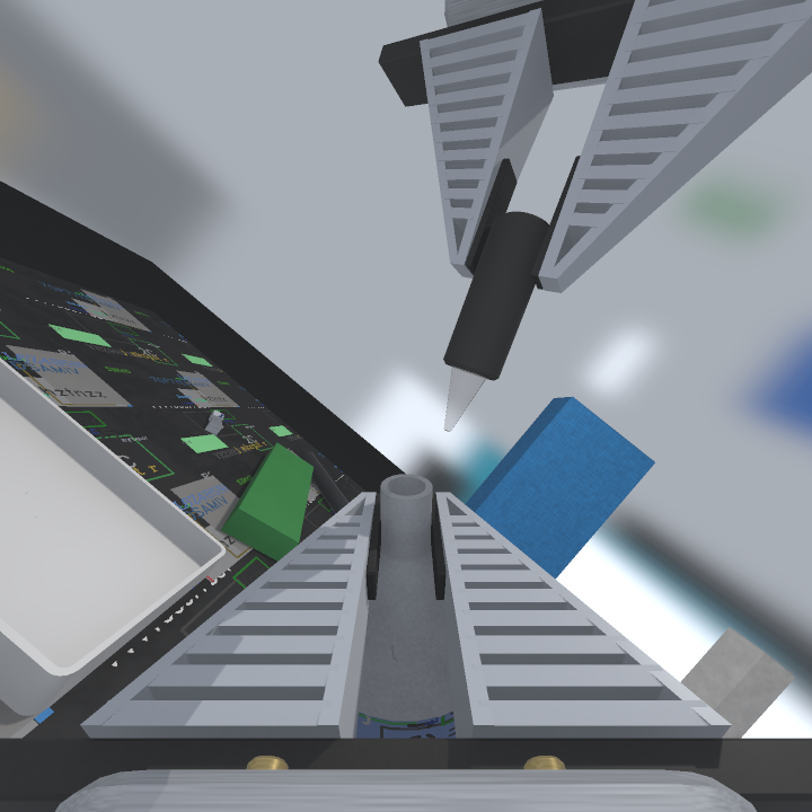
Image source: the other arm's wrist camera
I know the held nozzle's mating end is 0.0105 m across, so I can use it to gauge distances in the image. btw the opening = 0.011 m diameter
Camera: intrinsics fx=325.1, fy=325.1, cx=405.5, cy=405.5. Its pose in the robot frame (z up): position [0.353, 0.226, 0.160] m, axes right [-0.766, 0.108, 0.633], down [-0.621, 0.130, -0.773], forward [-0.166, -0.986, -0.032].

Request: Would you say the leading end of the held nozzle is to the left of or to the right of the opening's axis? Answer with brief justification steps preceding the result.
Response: Tip at (447, 430), opening at (406, 485)
Gap along the axis ≈ 14.1 mm
Pushed straight in, it lands at (445, 474)
Its miss has a component of 38.0 px right
Scale that way ≈ 3.39 px/mm
Offset = 38.0 / 3.39 = 11.2 mm
Answer: Right

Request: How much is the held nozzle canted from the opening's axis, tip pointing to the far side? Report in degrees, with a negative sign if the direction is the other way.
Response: -9

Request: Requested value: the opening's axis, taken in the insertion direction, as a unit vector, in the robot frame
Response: [-0.63, -0.13, -0.76]

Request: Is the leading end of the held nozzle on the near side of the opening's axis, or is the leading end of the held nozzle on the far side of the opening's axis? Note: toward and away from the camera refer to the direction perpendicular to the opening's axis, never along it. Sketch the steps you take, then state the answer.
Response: Tip at (447, 430), opening at (406, 485)
Gap along the axis ≈ 14.1 mm
Pushed straight in, it lands at (445, 474)
Its miss has a component of 13.5 px to the far side
Scale that way ≈ 1.6 px/mm
Offset = 13.5 / 1.6 = 8.4 mm
Answer: Far side

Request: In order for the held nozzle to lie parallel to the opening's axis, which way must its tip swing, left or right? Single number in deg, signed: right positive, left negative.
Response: +18

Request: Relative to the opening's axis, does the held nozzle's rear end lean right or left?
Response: Right

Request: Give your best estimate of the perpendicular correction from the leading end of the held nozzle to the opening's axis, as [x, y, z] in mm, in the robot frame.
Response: [9.2, 6.2, -8.6]
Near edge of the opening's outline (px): (405, 495)
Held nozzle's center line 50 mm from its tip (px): (510, 264)
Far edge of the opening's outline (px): (407, 476)
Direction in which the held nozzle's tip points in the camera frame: [-0.33, 0.93, 0.12]
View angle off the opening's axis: 61 degrees
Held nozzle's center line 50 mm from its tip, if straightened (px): (456, 246)
